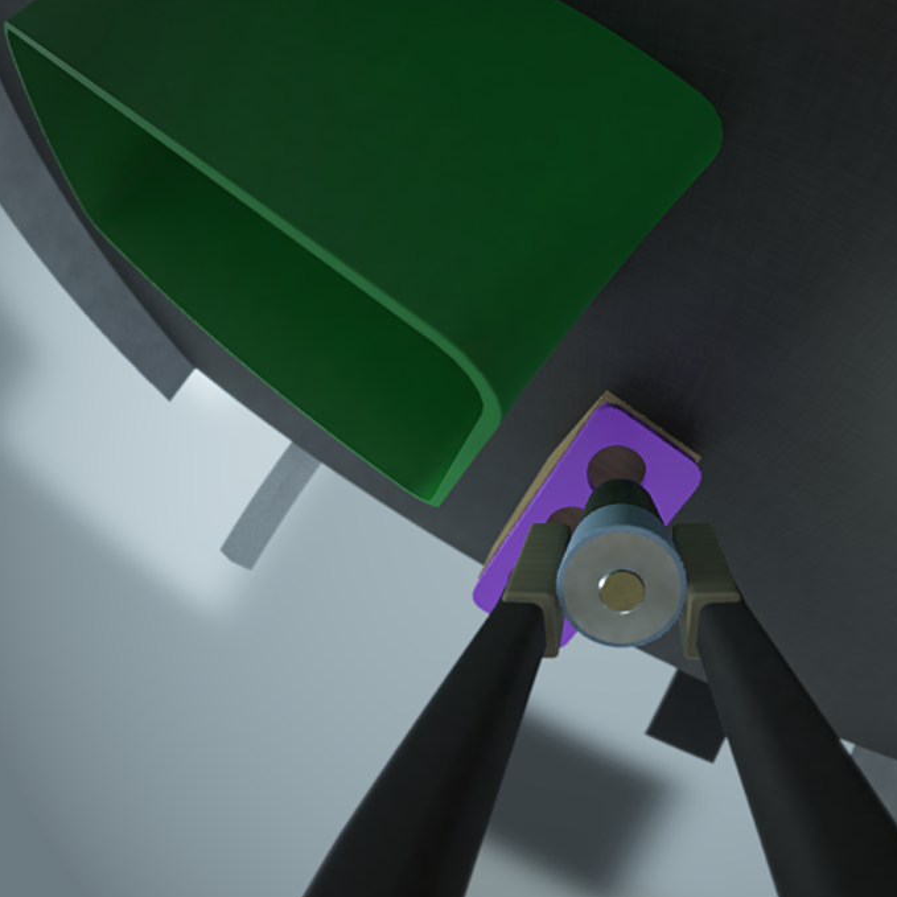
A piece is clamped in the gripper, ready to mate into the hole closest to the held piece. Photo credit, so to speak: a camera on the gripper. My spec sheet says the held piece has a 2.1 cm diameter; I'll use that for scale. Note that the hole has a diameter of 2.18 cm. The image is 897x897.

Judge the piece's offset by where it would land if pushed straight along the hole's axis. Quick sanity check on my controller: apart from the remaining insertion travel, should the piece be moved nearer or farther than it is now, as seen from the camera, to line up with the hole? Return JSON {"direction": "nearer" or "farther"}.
{"direction": "nearer"}

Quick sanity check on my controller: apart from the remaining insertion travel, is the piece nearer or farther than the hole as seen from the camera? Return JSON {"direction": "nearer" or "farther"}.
{"direction": "farther"}

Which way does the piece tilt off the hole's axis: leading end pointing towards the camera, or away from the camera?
away

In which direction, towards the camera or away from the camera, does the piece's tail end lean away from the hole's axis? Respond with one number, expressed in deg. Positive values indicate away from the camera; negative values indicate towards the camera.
-13

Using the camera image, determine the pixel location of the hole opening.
(616, 474)

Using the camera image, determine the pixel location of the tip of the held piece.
(620, 513)

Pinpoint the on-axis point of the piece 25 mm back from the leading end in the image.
(620, 531)

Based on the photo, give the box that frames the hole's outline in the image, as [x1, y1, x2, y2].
[586, 445, 647, 502]

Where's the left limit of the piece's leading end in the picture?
(585, 512)

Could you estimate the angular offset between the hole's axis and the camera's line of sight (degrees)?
19

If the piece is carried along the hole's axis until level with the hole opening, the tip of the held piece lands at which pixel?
(620, 477)

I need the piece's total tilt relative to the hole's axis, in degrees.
13
